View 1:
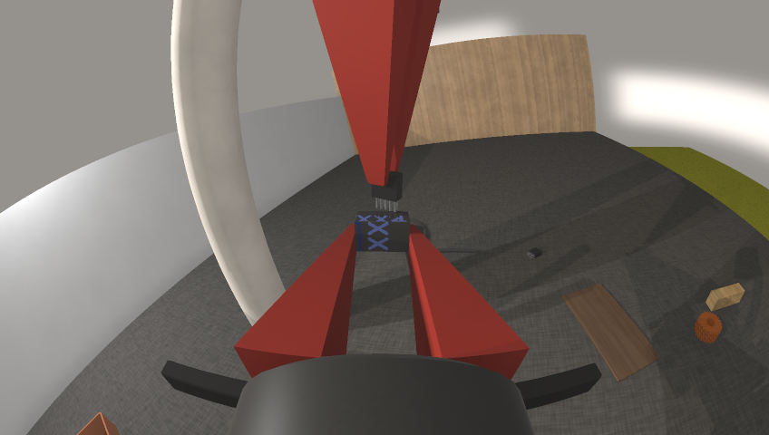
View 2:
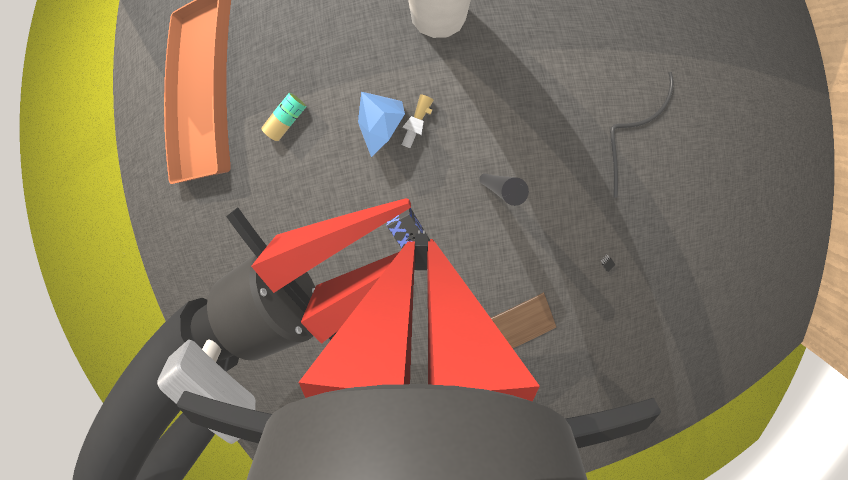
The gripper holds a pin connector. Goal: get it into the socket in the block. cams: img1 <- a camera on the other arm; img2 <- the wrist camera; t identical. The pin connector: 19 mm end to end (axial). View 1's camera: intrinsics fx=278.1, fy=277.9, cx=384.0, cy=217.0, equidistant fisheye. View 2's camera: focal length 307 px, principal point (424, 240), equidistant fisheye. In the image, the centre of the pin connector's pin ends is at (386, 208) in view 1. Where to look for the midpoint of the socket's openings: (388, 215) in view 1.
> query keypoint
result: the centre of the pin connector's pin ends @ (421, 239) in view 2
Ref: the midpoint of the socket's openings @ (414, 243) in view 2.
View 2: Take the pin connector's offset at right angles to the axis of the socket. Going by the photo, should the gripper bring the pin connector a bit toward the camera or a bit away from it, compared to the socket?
A bit away from the camera, 2.2 mm.

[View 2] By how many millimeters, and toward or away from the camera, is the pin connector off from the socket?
2.2 mm toward the camera.

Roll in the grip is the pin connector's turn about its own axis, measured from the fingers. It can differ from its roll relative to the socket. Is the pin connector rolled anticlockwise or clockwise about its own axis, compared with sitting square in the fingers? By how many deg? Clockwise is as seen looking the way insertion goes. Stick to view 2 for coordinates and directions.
0.0°

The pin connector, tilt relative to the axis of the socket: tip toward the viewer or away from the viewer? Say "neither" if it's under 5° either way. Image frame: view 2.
neither

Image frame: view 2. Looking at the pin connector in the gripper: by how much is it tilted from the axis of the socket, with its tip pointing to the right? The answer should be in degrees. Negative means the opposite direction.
+5.0

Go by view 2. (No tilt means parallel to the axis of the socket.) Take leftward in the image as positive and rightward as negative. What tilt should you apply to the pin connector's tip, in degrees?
5.0°

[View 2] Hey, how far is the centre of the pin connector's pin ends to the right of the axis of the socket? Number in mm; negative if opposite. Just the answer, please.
+4.0

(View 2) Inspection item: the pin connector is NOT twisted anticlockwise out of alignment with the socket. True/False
True
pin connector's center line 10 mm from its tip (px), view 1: (386, 190)
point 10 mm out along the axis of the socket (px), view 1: (388, 196)
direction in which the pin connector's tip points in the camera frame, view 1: [0.01, 0.89, 0.46]
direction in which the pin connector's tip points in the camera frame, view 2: [0.00, -0.45, 0.89]
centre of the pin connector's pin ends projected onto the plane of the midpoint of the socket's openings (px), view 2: (421, 238)
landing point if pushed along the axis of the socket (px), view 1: (386, 212)

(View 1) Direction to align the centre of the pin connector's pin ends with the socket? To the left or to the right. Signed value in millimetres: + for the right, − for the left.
+0.7

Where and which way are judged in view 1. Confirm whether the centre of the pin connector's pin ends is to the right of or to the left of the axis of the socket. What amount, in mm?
left, 0.7 mm
